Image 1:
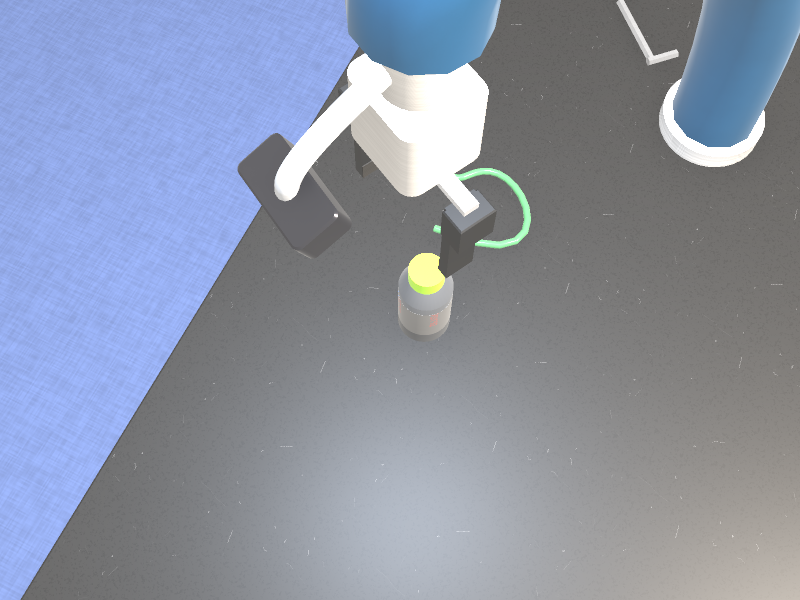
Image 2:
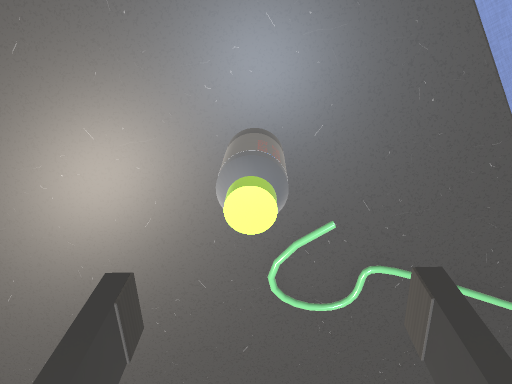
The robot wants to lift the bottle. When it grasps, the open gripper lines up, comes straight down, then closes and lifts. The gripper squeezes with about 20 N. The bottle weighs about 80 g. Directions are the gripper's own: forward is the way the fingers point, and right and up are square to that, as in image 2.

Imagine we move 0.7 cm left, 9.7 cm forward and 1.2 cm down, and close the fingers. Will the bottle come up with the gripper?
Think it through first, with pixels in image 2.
Open fingertips: (181, 206) and (332, 202)
Their height above the table: 7.6 cm
Way in: clear.
The fingers overlap it by 1.7 cm from their tips.
Width at the pads: 2.8 cm
Once gripped, the pads press on it about 30° from head-on.
Weight: about 80 g
Center of mass: (253, 175), 0.4 cm horizontally from the middle of where it's gripped
The pads can hold that.
Answer: Yes

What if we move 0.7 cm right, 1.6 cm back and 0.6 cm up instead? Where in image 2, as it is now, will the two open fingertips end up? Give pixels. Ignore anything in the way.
(143, 320) and (458, 316)

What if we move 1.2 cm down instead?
(144, 330) and (403, 327)
